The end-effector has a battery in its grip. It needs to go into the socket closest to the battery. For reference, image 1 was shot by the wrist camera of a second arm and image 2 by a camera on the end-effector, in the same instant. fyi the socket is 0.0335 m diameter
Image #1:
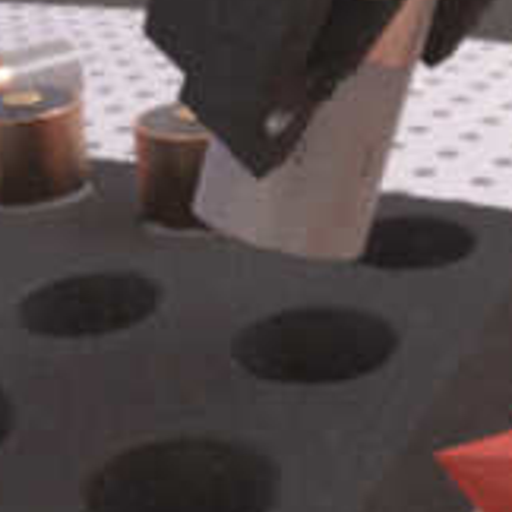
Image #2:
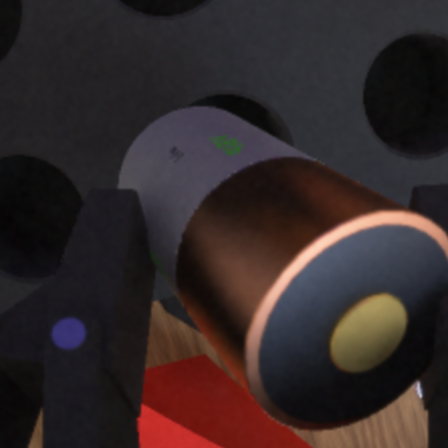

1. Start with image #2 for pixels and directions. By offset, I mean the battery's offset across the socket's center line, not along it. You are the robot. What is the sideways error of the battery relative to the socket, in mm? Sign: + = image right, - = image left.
-8.3 mm

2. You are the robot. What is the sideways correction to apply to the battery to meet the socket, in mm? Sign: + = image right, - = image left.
+8.3 mm

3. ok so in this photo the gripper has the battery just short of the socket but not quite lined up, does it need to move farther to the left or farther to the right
farther to the right

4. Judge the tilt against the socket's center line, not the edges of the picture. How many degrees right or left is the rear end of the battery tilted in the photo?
18° right.

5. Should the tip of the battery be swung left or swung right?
It should be swung right.

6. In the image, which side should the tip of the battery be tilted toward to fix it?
Right

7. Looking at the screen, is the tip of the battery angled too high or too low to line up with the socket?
Too high
